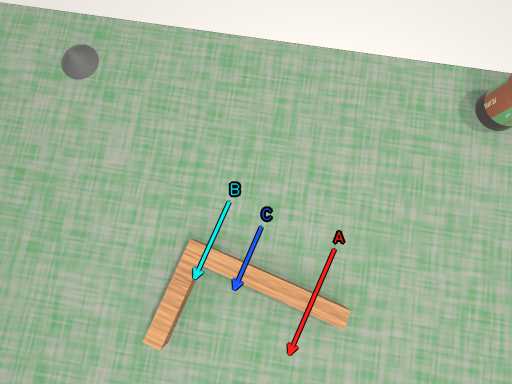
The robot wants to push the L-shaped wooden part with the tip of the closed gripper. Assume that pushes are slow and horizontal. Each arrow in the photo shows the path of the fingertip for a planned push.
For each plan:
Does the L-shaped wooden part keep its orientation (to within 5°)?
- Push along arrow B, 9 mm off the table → No.
